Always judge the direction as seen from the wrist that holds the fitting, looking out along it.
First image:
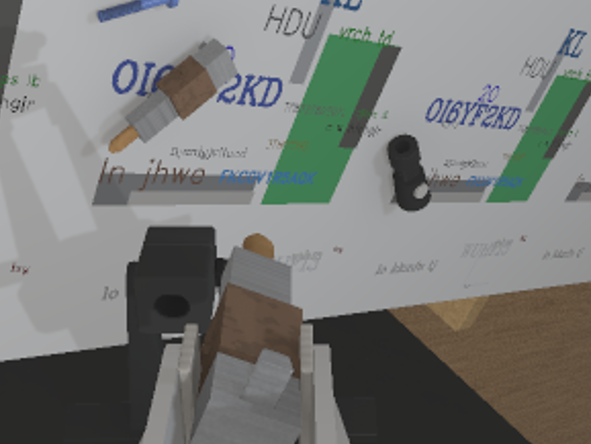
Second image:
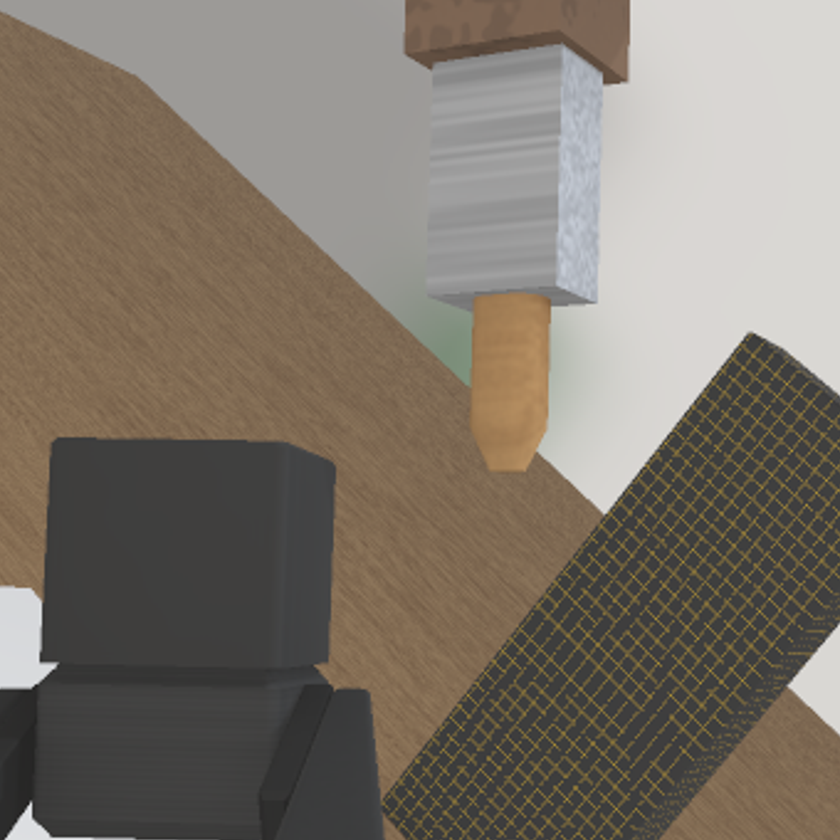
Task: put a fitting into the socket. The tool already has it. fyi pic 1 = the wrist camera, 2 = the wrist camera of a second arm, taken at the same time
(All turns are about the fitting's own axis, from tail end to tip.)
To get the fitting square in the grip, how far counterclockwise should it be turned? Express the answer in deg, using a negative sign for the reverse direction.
22
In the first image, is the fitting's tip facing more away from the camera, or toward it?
away
